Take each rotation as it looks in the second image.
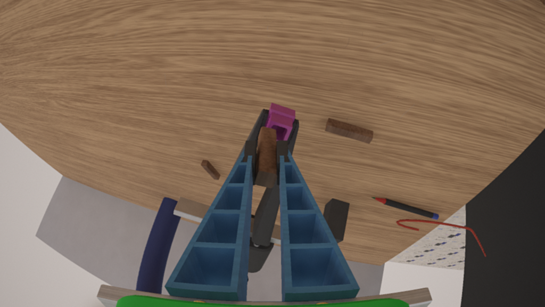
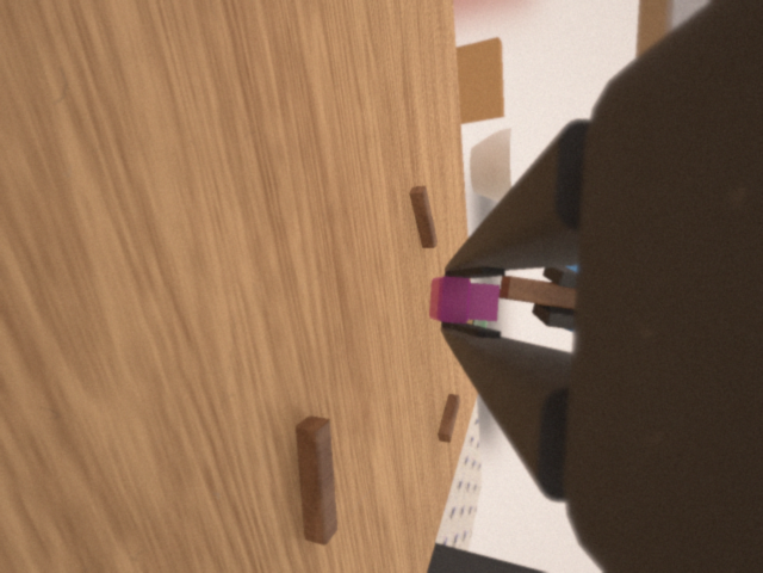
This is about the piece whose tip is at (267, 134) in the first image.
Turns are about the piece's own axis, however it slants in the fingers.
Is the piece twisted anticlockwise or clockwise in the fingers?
anticlockwise
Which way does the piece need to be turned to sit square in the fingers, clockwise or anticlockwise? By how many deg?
16° clockwise
